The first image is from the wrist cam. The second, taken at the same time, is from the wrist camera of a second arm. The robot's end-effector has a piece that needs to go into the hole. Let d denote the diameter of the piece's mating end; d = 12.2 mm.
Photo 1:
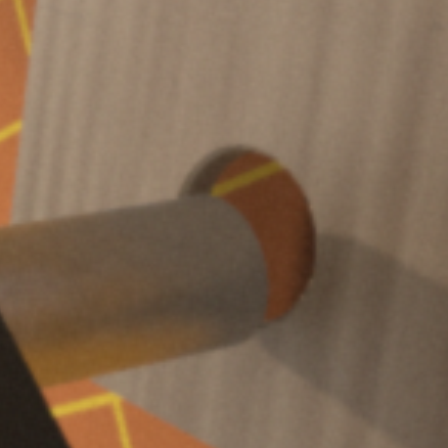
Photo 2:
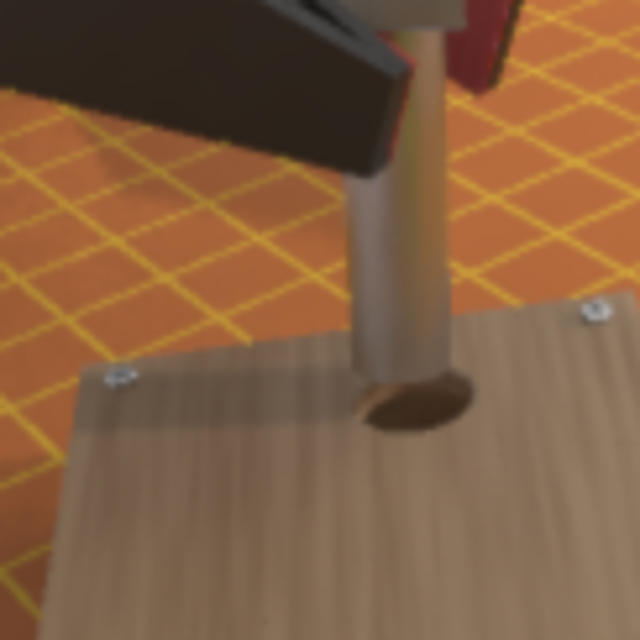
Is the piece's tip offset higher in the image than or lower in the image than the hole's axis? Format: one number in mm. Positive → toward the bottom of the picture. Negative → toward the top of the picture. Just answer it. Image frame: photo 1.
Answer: 2.5
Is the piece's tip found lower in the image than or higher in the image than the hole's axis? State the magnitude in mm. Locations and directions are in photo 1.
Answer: Lower, 2.5 mm
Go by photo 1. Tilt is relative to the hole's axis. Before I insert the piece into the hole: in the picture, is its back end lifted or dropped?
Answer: Dropped
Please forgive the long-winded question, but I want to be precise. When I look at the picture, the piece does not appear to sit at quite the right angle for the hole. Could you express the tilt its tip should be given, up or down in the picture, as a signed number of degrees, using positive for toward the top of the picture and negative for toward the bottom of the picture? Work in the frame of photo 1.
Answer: -4.6°
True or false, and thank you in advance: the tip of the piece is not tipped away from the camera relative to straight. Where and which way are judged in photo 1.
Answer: True
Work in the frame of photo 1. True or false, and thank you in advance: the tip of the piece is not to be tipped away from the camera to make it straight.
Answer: False
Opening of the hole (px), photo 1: [240, 236]
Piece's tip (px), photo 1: [213, 270]
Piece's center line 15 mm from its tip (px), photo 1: [57, 299]
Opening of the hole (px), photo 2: [414, 397]
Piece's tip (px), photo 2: [401, 362]
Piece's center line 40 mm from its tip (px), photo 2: [390, 34]
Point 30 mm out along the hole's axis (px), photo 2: [379, 175]
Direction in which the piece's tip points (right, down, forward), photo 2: [0.00, 0.88, 0.47]
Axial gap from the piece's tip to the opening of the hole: 3.8 mm
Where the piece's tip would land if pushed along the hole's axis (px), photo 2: [405, 388]
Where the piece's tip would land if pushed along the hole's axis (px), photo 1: [246, 267]
